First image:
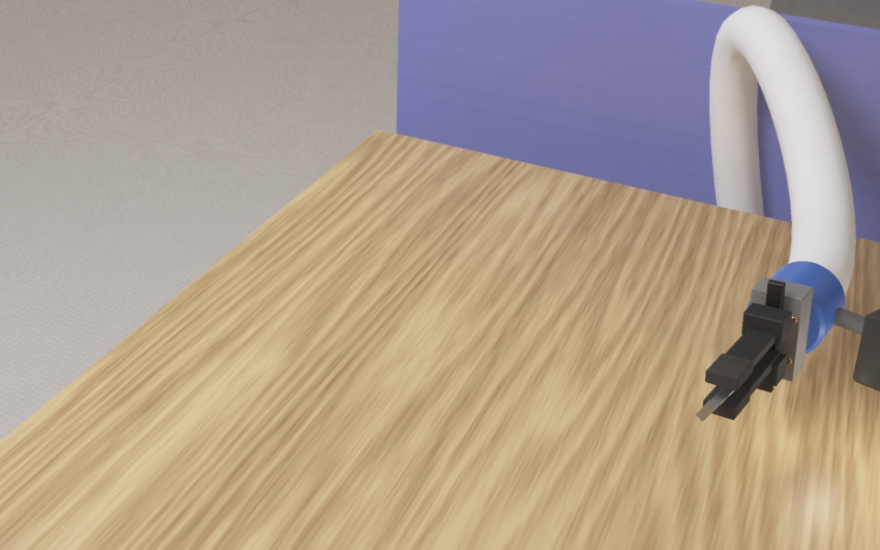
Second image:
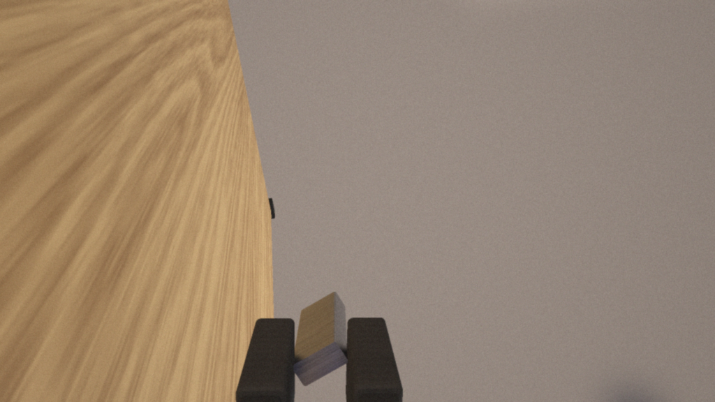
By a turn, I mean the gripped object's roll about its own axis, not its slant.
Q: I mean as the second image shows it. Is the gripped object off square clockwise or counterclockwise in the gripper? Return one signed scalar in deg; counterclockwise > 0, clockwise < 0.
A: 32

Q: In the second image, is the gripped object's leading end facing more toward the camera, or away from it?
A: away

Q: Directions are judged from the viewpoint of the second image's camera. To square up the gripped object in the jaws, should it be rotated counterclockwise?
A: no

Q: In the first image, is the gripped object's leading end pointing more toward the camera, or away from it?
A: toward

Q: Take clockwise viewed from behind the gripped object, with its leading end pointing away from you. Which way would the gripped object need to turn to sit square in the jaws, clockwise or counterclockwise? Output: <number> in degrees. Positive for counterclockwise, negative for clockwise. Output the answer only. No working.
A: -32

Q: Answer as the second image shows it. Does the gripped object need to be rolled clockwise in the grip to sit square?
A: yes
